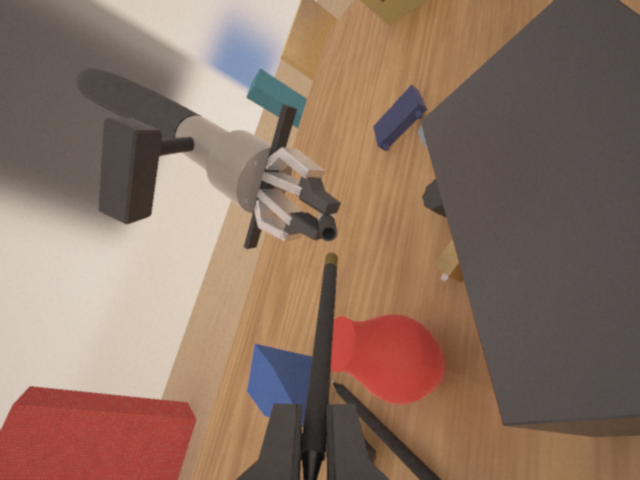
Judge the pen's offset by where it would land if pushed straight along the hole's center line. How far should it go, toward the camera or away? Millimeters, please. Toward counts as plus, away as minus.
+4.0 mm
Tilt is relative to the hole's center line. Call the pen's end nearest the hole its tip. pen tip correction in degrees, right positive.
-8
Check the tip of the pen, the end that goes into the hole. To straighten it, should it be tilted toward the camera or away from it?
Away from it
